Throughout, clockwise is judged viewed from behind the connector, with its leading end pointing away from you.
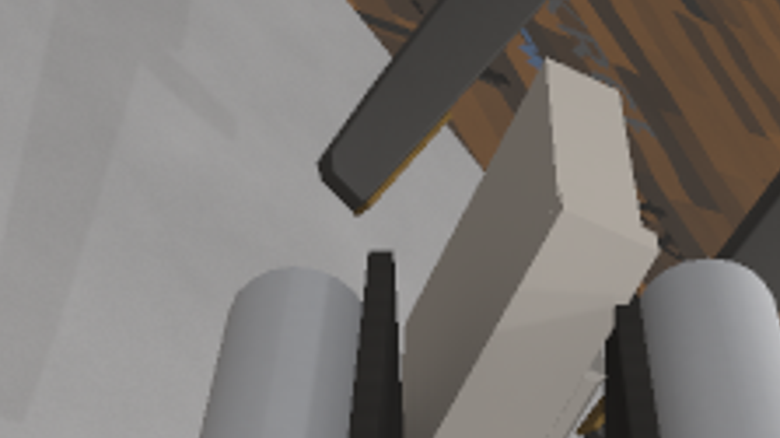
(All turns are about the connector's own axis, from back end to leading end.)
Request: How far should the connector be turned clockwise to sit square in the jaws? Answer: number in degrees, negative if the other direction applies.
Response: -27
